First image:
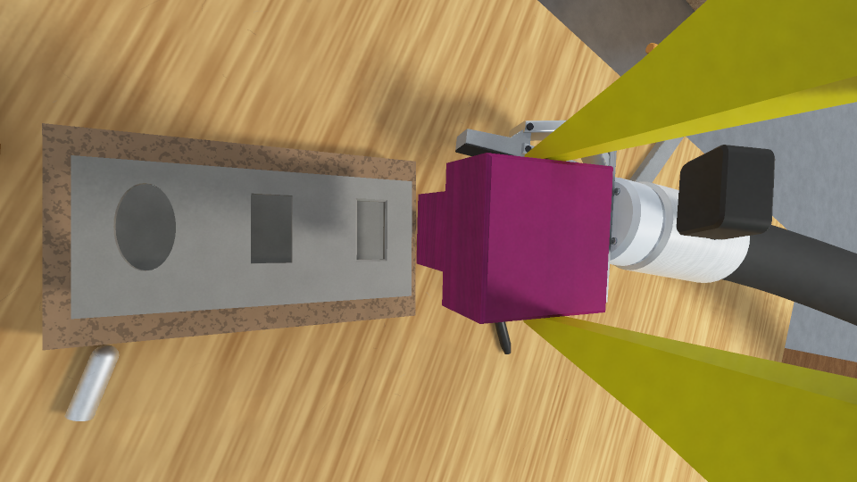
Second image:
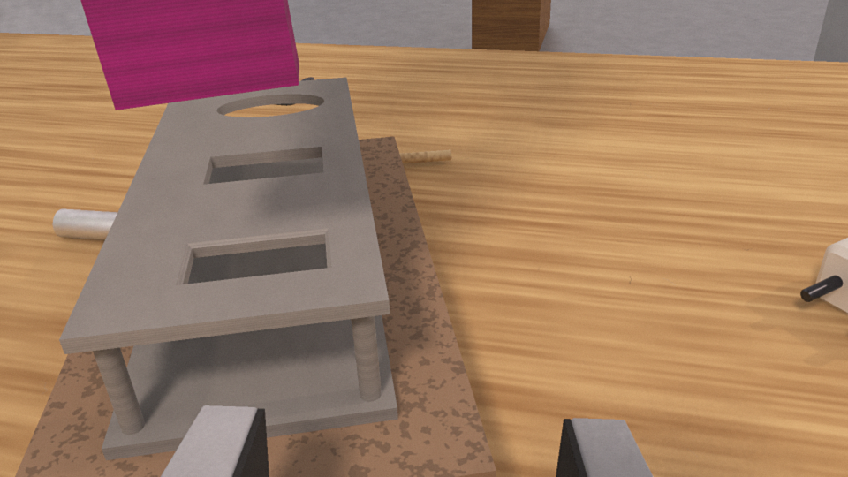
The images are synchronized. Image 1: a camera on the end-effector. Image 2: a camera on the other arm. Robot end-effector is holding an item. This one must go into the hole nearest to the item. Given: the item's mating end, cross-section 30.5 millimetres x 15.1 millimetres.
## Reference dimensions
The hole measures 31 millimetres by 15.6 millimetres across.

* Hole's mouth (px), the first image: [371, 230]
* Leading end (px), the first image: [432, 229]
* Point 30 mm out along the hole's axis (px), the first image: [393, 229]
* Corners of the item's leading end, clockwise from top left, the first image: [418, 194], [448, 195], [446, 263], [416, 263]
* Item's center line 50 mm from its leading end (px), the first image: [494, 234]
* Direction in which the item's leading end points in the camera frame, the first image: [-0.40, -0.06, 0.91]
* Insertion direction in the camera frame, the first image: [-0.46, -0.01, 0.89]
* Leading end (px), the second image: [213, 86]
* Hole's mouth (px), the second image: [256, 255]
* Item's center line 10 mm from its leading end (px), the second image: [199, 28]
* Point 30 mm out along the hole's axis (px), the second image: [233, 130]
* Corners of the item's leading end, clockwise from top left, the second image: [134, 86], [299, 64], [298, 85], [115, 110]
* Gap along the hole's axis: 43.9 mm
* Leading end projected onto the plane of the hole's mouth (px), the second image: [253, 288]
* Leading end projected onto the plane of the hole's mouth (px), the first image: [395, 230]

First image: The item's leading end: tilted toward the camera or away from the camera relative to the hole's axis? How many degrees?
Away, 4°

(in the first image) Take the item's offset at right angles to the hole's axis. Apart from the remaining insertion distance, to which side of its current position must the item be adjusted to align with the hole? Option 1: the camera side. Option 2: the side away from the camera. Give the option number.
1

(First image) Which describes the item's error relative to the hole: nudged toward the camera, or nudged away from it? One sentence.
It's nudged away from the camera.

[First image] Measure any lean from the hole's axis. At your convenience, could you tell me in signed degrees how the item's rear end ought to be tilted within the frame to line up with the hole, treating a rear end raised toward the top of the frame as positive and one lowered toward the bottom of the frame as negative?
+3°

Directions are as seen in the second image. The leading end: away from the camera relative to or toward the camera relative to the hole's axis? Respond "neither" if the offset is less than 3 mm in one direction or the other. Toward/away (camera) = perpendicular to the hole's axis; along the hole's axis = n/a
Toward

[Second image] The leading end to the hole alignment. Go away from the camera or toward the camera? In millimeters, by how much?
Away, 13.2 mm
